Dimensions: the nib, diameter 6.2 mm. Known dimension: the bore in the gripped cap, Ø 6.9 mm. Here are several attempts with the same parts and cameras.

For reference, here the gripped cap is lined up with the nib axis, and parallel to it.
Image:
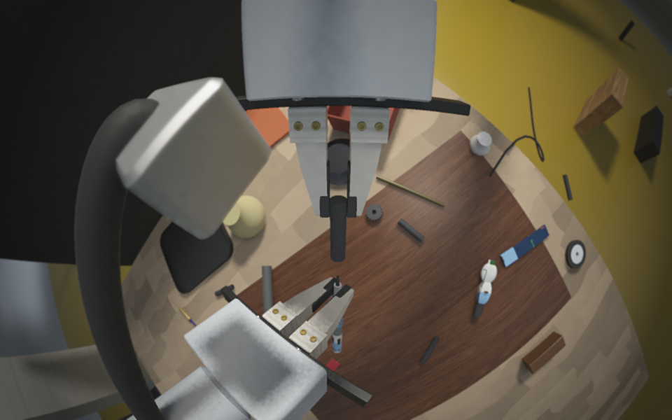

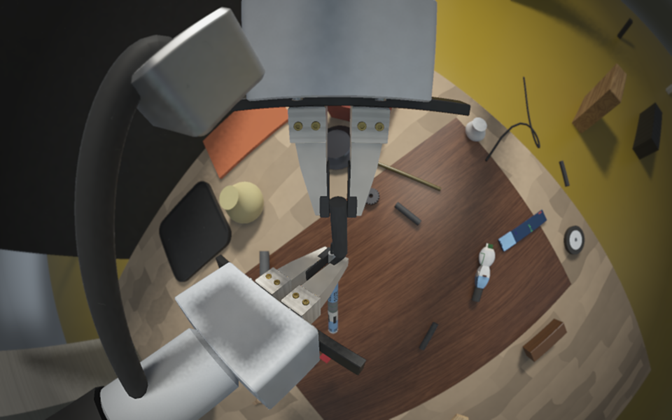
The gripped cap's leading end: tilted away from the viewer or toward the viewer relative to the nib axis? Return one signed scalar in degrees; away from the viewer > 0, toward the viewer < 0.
8
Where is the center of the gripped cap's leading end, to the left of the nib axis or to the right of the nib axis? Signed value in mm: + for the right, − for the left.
5.8
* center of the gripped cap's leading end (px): (340, 252)

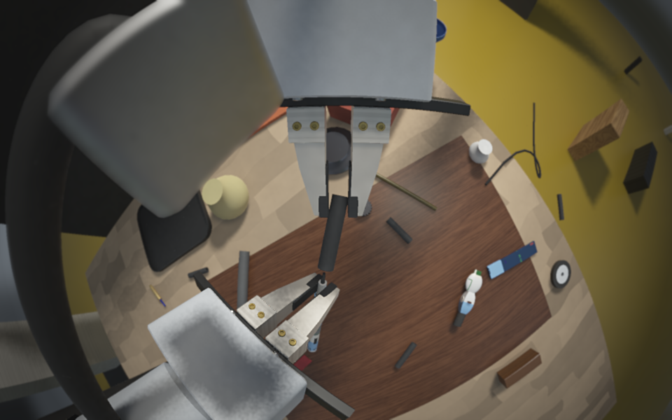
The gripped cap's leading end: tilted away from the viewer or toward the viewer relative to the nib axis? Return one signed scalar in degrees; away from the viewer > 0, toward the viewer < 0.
-31
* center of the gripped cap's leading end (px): (325, 268)

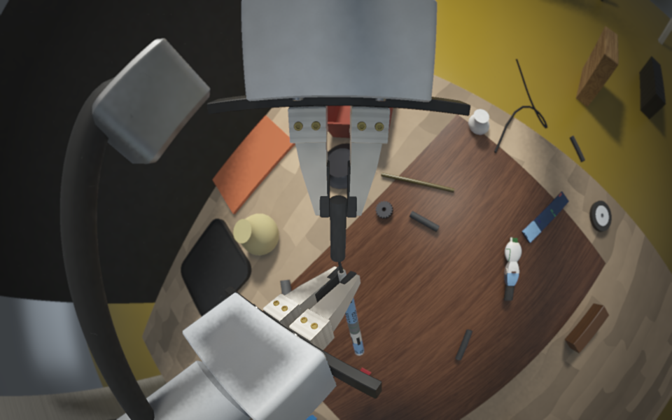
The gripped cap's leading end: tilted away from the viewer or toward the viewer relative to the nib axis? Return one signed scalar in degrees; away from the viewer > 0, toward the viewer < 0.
7
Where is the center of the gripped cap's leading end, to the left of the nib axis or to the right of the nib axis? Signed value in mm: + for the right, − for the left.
-0.2
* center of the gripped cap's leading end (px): (337, 257)

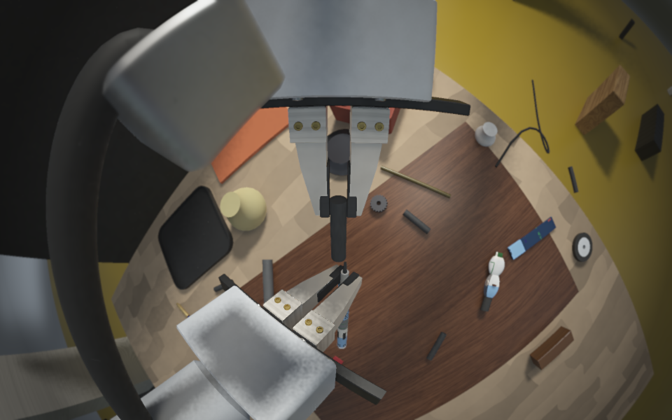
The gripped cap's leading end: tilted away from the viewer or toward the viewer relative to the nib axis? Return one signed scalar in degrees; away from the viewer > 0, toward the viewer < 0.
0
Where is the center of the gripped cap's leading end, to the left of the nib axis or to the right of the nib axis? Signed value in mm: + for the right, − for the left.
-4.4
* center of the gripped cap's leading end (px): (338, 257)

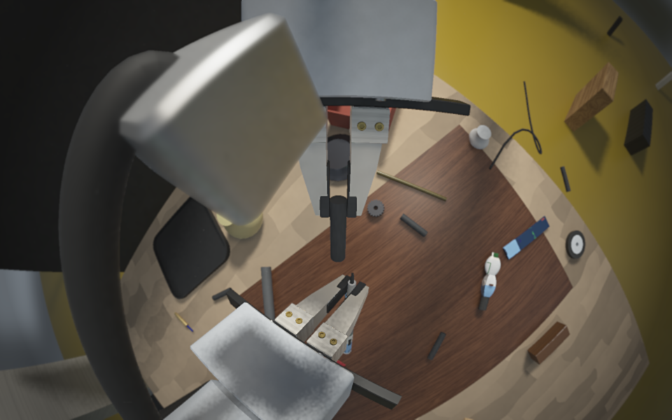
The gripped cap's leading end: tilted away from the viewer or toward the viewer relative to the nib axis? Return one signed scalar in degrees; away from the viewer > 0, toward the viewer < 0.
0
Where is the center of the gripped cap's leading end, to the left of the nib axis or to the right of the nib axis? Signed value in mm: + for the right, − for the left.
-10.2
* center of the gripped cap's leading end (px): (337, 257)

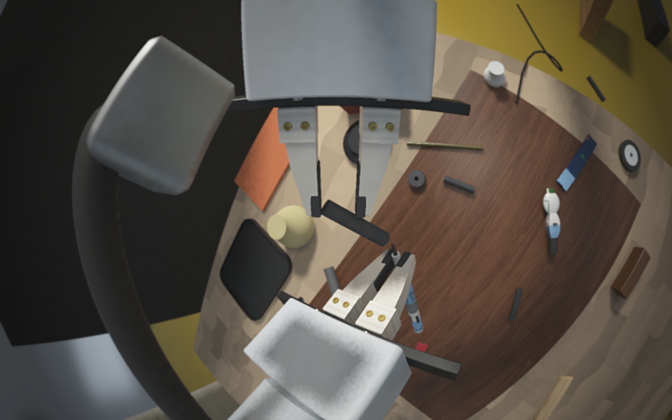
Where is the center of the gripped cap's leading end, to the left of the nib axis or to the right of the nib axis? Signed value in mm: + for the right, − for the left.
-3.4
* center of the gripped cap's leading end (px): (384, 239)

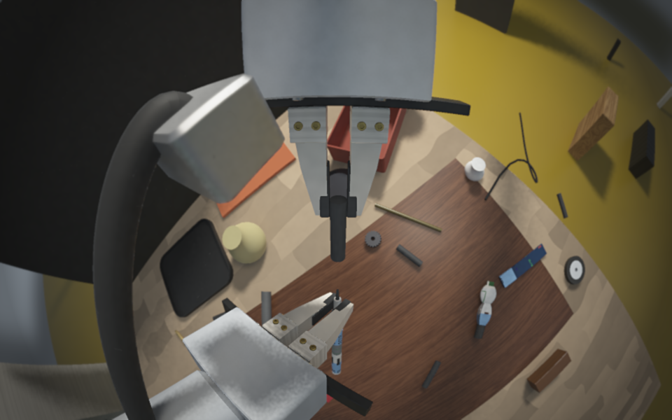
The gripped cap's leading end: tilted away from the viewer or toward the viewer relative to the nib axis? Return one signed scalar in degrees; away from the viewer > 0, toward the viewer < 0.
9
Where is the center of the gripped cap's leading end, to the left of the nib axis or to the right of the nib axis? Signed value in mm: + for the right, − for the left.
0.0
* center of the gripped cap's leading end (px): (337, 257)
